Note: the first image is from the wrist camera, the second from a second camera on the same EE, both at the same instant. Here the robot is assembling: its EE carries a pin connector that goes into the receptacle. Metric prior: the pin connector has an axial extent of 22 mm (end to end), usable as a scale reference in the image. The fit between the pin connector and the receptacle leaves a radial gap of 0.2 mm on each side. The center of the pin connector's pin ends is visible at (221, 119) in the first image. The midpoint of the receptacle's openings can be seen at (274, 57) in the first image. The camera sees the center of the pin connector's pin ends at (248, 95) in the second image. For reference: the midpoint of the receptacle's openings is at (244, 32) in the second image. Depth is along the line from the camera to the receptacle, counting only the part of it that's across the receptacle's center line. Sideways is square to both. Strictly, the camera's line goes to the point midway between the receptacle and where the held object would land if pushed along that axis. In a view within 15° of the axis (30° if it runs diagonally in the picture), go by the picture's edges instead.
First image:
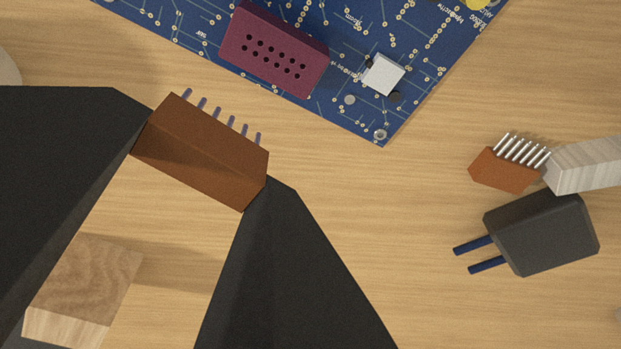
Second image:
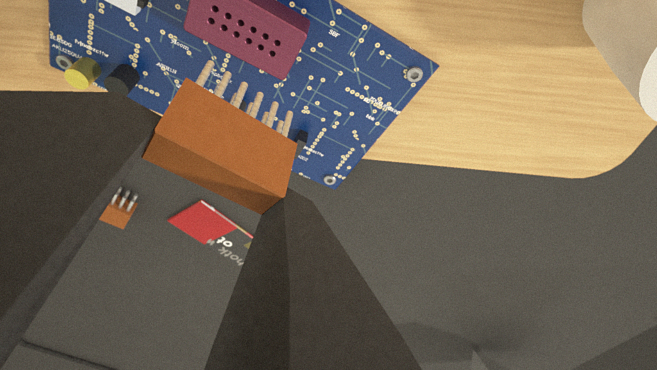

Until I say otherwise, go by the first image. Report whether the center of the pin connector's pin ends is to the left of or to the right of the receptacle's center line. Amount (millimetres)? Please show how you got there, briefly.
Leading end at (221, 119), receptacle at (274, 57)
Gap along the axis ≈ 33.3 mm
Pushed straight in, it lands at (245, 62)
Its miss has a component of 25.4 px to the left
Scale that way ≈ 3.45 px/mm
Offset = 25.4 / 3.45 = 7.4 mm
Answer: 7.4 mm left

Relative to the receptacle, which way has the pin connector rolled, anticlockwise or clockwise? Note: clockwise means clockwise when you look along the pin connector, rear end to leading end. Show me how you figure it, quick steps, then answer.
Across its leading end, its midline runs from (185, 97) to (254, 140)
Matched to the receptacle, that would run from (183, 101) to (257, 135)
So it's rolled about 9° clockwise
Answer: Clockwise

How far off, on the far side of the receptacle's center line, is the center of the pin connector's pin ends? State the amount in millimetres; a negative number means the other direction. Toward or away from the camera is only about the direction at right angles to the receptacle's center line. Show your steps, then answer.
The first image: leading end at (221, 119), receptacle at (274, 57)
The second image: leading end at (248, 95), receptacle at (244, 32)
Let g be the gap along the axis, d the offset away from the first image's camera, and s the offset to the right in the first image
s ≈ -7.4 mm
In the first image it looks 16.2 mm out along the axis: 0.37 g + 0.92 d + 0.09 s = 16.2
In the second image it looks 9.7 mm out along the axis: 0.46 g - 0.87 d + 0.19 s = 9.7
Solving: g = 33.4 mm, d = 4.9 mm
Answer: +4.9

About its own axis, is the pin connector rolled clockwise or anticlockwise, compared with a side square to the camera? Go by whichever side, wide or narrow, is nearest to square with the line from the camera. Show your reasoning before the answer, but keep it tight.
Across its leading end, its midline runs from (185, 97) to (254, 140)
Square to the camera, that would run from (183, 102) to (257, 135)
So it's rolled about 9° clockwise
Answer: Clockwise

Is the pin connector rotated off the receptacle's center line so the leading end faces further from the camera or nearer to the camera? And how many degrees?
7° further
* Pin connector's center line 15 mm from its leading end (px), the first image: (206, 152)
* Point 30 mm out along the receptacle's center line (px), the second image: (212, 91)
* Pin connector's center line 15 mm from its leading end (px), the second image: (226, 149)
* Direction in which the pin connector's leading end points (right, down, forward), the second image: [0.12, -0.78, 0.62]
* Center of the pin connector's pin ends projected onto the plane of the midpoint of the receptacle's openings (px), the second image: (276, 27)
